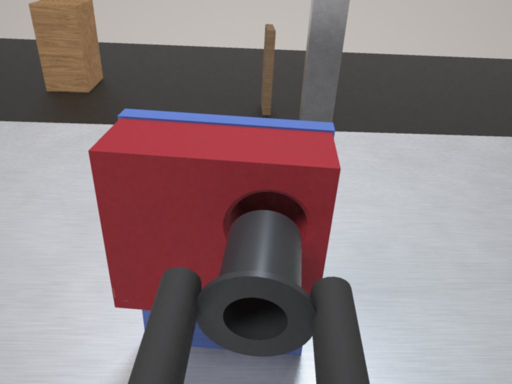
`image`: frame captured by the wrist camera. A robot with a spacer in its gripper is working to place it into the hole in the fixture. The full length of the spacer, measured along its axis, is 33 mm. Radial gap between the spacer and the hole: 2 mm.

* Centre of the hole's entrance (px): (267, 228)
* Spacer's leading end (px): (264, 239)
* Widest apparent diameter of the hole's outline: 80 px
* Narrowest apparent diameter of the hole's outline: 65 px
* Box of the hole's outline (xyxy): [228, 194, 308, 260]
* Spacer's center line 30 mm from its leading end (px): (256, 310)
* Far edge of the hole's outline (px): (265, 260)
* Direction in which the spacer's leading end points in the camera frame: [0.10, -0.58, 0.81]
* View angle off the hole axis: 34.8 degrees
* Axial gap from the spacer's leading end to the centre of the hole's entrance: 10 mm
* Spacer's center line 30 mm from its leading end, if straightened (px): (259, 303)
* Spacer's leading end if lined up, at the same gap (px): (266, 246)
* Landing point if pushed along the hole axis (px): (266, 222)
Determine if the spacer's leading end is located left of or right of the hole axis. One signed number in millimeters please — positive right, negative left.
-1
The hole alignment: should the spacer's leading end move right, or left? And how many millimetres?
Right, 1 mm
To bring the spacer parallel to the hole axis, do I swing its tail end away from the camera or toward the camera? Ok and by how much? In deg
Toward, 4.9 degrees
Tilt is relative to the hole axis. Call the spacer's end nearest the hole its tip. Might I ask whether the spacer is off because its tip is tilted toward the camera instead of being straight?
Yes
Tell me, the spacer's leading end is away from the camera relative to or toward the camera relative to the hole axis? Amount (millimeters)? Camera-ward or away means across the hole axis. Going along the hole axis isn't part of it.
Toward, 3 mm
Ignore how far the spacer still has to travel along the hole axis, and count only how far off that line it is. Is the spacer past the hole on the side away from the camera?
No
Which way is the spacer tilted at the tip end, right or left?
Right
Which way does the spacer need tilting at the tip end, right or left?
Left
